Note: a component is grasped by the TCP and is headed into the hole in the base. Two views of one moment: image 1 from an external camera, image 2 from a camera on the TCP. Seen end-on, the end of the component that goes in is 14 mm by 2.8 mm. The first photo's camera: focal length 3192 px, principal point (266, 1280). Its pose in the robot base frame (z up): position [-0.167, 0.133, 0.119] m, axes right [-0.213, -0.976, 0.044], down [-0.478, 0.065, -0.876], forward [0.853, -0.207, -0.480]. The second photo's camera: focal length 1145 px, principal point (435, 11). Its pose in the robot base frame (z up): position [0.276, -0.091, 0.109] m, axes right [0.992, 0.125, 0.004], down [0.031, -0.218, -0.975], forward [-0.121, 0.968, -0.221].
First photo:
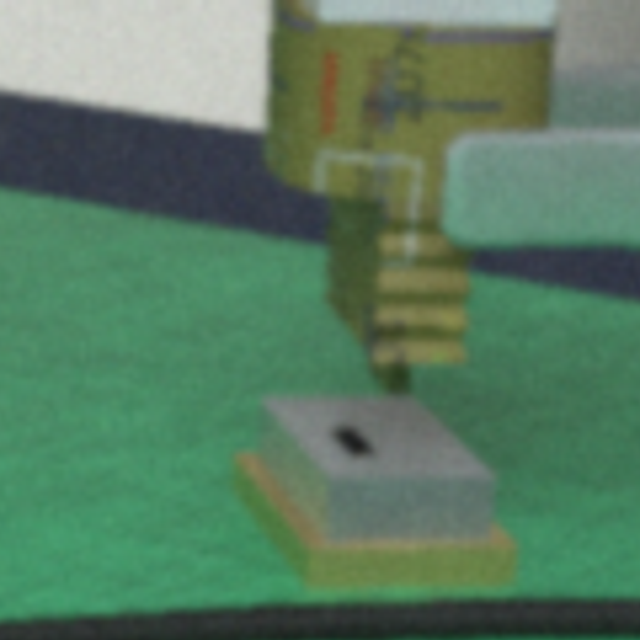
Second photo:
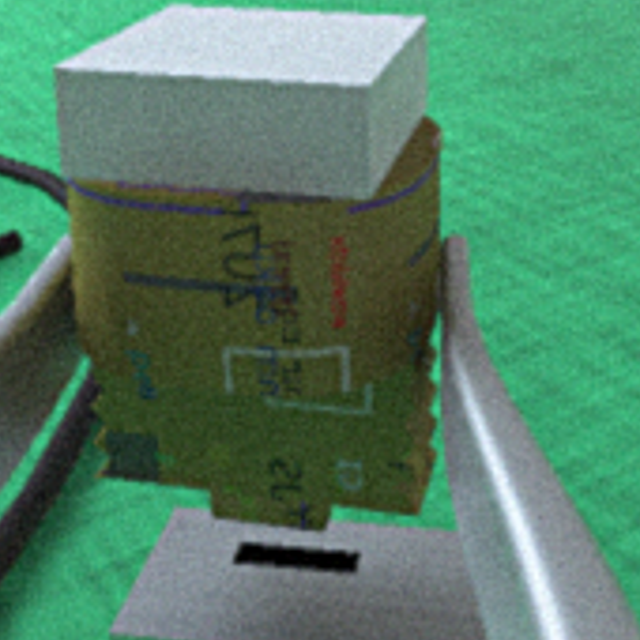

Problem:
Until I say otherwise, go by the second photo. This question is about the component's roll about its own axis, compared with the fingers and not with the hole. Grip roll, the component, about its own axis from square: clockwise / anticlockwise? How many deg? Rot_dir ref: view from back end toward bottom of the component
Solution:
Clockwise, 11°

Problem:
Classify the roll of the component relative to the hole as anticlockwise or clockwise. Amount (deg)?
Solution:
Clockwise, 3°

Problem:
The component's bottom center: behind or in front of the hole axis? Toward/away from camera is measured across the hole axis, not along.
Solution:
In front

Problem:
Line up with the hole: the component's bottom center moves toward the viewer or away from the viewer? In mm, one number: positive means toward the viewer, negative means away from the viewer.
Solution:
-3
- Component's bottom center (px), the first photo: (388, 383)
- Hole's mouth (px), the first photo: (352, 442)
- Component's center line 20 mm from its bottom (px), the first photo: (398, 225)
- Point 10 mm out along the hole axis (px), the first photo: (357, 365)
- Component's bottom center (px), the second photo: (271, 518)
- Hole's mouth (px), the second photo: (297, 557)
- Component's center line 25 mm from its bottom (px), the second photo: (265, 322)
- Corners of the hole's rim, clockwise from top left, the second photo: (240, 541), (362, 552), (355, 574), (231, 563)
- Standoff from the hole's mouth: 8 mm
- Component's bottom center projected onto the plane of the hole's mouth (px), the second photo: (273, 578)
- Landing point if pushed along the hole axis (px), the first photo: (384, 445)
